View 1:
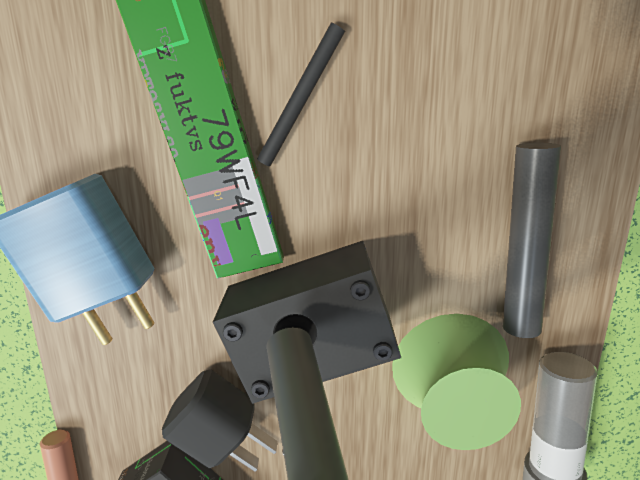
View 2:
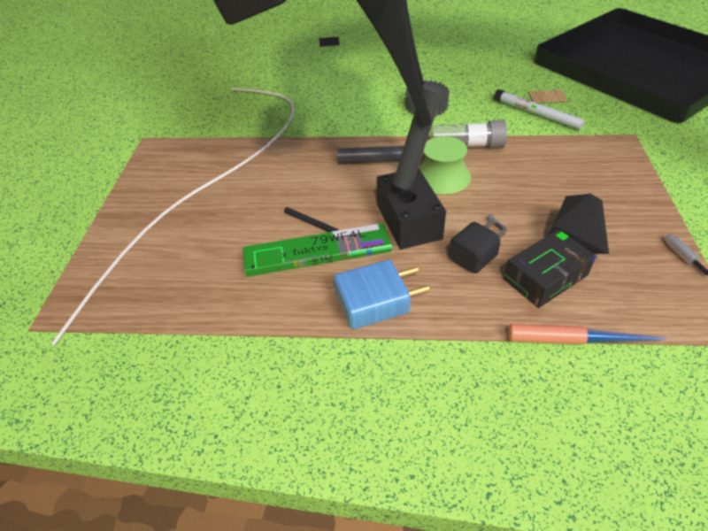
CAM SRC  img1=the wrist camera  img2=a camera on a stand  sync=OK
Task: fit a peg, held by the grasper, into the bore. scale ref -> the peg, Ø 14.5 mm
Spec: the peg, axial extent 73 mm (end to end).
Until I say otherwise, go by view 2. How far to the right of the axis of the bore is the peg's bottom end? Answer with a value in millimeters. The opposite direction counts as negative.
-3.7
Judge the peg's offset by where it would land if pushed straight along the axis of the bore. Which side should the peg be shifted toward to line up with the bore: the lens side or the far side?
the far side
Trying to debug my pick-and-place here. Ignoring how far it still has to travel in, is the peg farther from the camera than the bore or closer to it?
Closer
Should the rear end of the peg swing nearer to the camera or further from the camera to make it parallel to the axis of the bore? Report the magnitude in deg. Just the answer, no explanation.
13 deg nearer
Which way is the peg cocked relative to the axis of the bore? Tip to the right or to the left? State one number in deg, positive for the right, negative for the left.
-15
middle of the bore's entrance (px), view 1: x=295, y=333
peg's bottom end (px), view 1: x=289, y=344
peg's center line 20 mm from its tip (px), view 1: x=300, y=395
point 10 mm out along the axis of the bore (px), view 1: x=294, y=349
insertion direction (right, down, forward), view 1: [0.00, -0.33, 0.94]
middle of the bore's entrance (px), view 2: x=406, y=196
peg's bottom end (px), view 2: x=402, y=184
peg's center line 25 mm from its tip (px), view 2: x=411, y=154
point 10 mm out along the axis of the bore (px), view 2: x=407, y=186
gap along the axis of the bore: 12.7 mm
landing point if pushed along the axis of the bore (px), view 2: x=401, y=197
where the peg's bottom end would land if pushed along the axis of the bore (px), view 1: x=291, y=324
